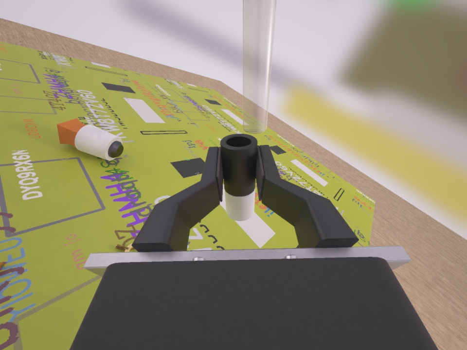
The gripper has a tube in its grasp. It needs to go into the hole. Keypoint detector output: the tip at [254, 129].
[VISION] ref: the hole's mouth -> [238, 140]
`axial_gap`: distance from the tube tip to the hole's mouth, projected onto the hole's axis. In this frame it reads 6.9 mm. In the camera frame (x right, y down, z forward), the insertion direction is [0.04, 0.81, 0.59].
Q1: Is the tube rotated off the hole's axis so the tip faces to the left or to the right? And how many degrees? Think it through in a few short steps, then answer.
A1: Tip at [254, 129]
50 mm back along its center line: [259, 15]
If it were straight, that would be at [259, 15]
The difference has a component of 0.0 px to the right
At about 2.41 px/mm, that's 0.0 / 2.41 = 0.0 mm
Its back end leans asin(0.0 / 50) = 0° that way
Answer: 0 deg
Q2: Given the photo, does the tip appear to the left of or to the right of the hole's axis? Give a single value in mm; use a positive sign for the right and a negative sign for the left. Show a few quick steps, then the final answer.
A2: Tip at [254, 129], hole at [238, 140]
Gap along the axis ≈ 6.9 mm
Pushed straight in, it lands at [254, 140]
Its miss has a component of 15.5 px to the right
Scale that way ≈ 1.64 px/mm
Offset = 15.5 / 1.64 = 9.5 mm
Answer: 9.5
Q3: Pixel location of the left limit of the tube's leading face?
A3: [244, 129]
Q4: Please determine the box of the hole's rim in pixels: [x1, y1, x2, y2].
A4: [226, 135, 251, 146]
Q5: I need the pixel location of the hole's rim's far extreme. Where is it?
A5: [239, 135]
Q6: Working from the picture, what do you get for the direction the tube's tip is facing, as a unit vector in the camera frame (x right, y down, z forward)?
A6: [0.04, 0.81, 0.59]
